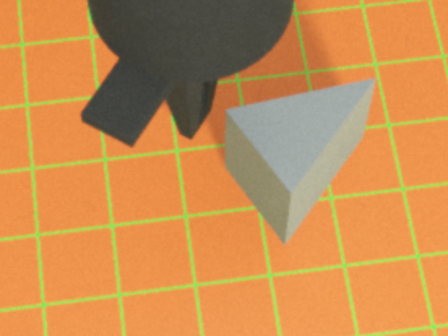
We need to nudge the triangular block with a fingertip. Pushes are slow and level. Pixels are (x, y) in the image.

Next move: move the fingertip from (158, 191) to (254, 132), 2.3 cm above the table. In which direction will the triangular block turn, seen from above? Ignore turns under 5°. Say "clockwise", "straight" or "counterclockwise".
clockwise

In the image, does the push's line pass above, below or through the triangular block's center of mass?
Above it
